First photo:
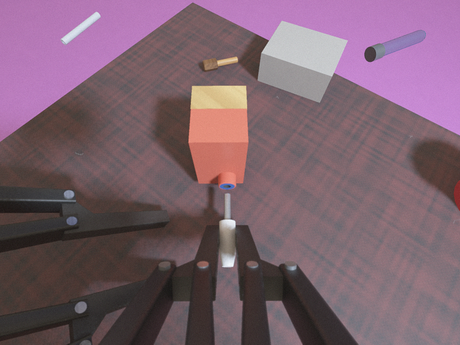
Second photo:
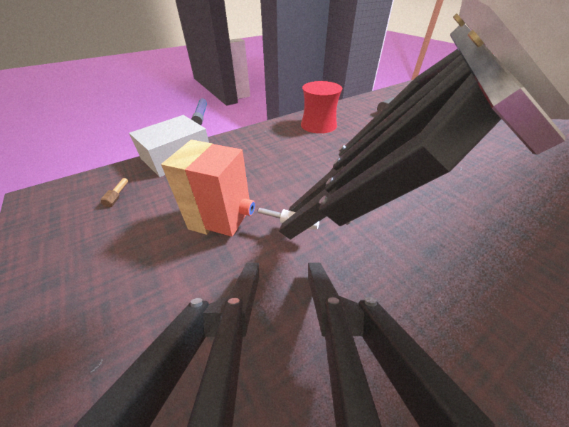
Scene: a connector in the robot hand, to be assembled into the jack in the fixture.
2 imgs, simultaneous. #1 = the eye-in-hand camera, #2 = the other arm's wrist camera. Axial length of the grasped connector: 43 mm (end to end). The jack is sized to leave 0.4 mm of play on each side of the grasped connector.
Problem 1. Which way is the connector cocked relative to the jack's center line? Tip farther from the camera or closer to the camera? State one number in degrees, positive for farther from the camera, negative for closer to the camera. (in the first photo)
0

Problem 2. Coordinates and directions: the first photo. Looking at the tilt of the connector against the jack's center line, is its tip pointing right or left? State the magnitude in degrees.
0 deg
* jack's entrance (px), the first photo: (227,186)
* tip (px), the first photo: (227,193)
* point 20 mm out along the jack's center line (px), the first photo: (227,217)
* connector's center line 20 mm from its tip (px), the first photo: (227,225)
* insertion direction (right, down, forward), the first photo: [0.00, -0.90, 0.43]
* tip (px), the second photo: (258,210)
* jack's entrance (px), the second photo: (252,208)
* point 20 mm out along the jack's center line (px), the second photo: (278,214)
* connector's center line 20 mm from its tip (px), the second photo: (285,216)
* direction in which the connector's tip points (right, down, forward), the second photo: [-0.94, -0.23, 0.24]
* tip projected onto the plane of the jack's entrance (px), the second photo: (252,208)
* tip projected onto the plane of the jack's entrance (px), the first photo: (227,186)
